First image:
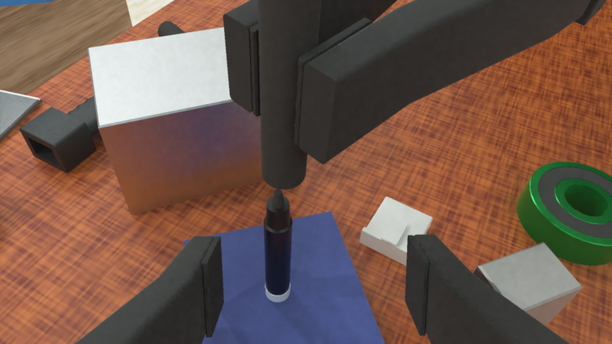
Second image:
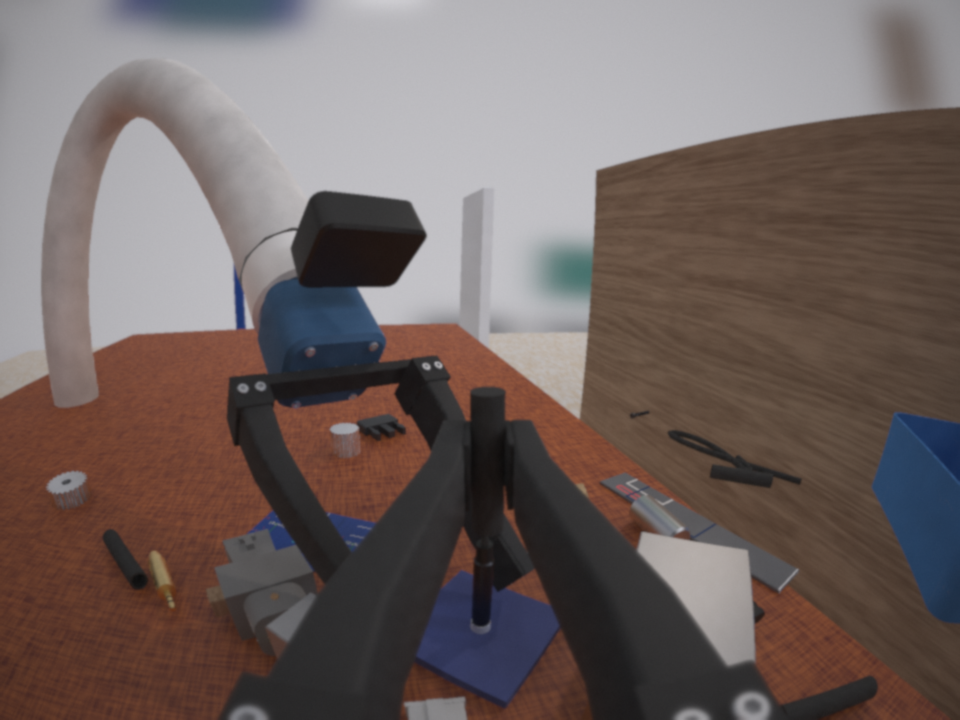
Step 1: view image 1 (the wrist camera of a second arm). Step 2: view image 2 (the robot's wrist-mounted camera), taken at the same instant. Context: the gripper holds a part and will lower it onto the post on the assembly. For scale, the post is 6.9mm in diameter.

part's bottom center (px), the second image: (488, 528)
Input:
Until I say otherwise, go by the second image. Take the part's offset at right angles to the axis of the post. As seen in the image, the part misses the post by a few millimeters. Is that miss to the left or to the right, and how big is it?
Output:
To the right, 1 mm
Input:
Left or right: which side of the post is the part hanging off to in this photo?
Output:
right
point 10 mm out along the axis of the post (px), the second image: (486, 511)
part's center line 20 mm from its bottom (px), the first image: (285, 116)
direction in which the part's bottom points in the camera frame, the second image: [0.01, 0.98, 0.21]
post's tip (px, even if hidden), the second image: (485, 533)
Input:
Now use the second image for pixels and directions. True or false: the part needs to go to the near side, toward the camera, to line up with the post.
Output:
False
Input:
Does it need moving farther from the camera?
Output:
Yes.
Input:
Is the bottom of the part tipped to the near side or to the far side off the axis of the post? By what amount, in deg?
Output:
1° to the near side
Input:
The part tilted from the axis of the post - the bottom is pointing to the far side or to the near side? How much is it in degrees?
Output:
1° to the near side
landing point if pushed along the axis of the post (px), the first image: (283, 184)
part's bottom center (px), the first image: (283, 173)
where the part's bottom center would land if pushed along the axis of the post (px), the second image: (487, 538)
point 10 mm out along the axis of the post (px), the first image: (278, 165)
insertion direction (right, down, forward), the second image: [-0.03, 0.97, 0.24]
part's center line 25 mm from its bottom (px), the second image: (487, 467)
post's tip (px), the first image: (278, 191)
